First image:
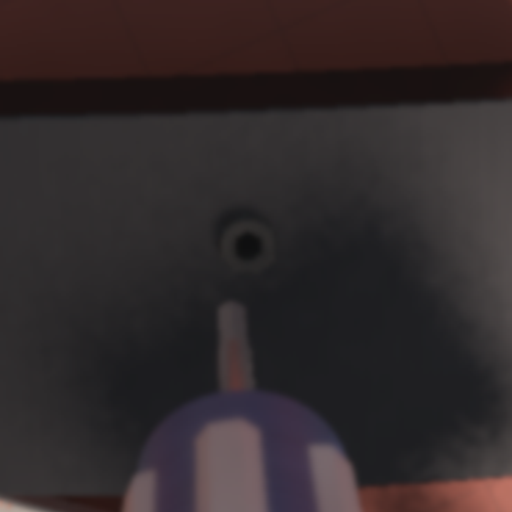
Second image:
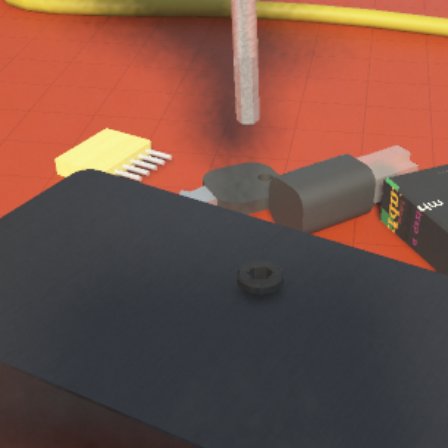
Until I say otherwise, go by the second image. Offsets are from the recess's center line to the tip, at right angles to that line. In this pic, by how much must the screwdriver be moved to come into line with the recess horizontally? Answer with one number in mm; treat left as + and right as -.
-1.8 mm
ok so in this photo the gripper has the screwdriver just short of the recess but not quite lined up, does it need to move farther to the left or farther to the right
farther to the right
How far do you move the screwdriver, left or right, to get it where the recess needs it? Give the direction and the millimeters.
1.8 mm right
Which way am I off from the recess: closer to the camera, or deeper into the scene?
Deeper into the scene.
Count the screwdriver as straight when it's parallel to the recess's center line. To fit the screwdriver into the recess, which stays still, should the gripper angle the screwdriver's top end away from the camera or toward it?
Angle the top end 5.1 degrees away from the camera.
